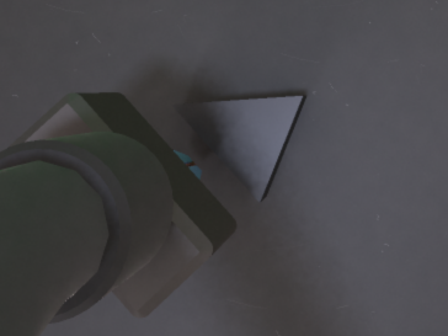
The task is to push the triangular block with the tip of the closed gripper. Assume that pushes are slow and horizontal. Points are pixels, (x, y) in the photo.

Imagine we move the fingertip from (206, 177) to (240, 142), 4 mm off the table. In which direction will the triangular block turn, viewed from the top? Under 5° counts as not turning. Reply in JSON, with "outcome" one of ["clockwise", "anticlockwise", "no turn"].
{"outcome": "no turn"}
